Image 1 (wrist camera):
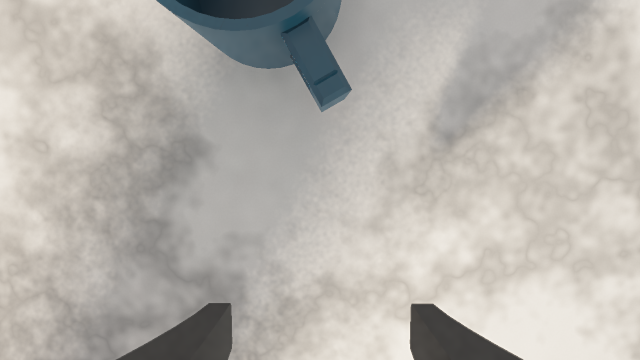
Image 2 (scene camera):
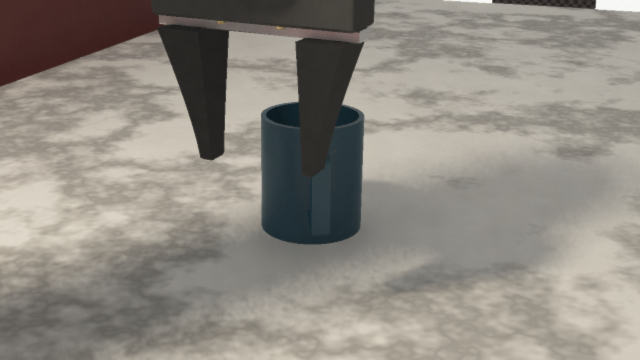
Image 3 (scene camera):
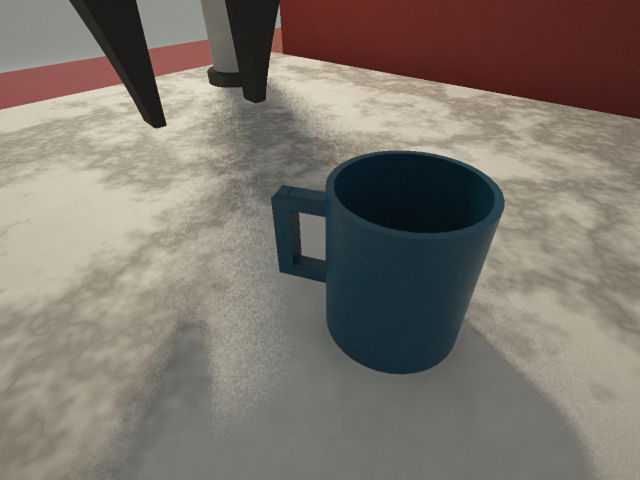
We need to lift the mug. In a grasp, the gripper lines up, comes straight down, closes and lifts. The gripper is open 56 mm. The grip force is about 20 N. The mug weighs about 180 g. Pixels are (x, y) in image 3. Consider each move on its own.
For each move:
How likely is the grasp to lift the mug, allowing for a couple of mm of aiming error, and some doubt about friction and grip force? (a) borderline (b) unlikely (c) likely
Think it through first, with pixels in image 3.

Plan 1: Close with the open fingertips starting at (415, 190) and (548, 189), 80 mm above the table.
Way in: clear.
The fingers overlap it by 3 mm from their tips.
Width at the pads: 4 mm
Once gripped, the pads press on it about 5° from head-on.
Weight: about 180 g
Center of mass: (385, 266), 40 mm horizontally from the middle of where it's gripped
The pads can hold that.
Answer: c

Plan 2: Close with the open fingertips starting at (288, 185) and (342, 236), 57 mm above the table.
Way in: a finger hits the mug at (334, 190).
Answer: b

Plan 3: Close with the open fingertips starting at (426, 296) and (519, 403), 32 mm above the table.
Way in: clear.
The fingers overlap it by 51 mm from their tips.
Width at the pads: 7 mm
Once gripped, the pads press on it about 15° from head-on.
Weight: about 180 g
Center of mass: (385, 266), 39 mm horizontally from the middle of where it's gripped
The pads can hold that.
Answer: c

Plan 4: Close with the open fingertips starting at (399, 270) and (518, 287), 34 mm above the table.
Way in: clear.
The fingers overlap it by 49 mm from their tips.
Width at the pads: 6 mm
Once gripped, the pads press on it about 10° from head-on.
Weight: about 180 g
Center of mass: (385, 266), 40 mm horizontally from the middle of where it's gripped
The pads can hold that.
Answer: c

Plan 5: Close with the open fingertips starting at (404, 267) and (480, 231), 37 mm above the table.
Way in: clear.
The fingers overlap it by 45 mm from their tips.
Width at the pads: 6 mm
Once gripped, the pads press on it about 10° from head-on.
Weight: about 180 g
Center of mass: (385, 266), 39 mm horizontally from the middle of where it's gripped
The pads can hold that.
Answer: c
